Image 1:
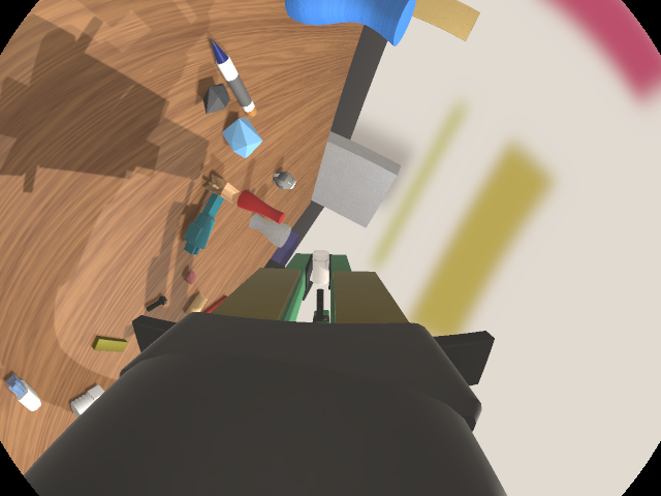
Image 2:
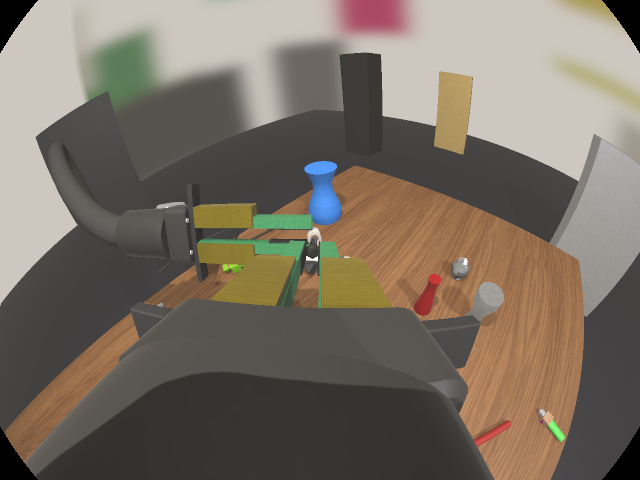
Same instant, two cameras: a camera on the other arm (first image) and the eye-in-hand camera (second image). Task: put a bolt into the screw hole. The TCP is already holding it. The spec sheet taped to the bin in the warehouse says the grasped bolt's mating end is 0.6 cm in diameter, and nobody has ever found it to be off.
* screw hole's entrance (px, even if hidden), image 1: [320, 281]
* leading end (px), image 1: [320, 289]
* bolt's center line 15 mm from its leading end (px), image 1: [320, 307]
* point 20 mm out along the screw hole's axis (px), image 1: [320, 304]
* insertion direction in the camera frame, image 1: [0.03, -0.97, -0.24]
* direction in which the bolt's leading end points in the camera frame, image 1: [0.03, -0.99, -0.15]
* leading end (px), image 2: [313, 241]
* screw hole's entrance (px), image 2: [314, 239]
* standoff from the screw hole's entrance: 6.6 mm
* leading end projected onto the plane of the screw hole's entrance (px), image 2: [313, 239]
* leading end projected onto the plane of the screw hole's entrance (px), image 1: [320, 282]
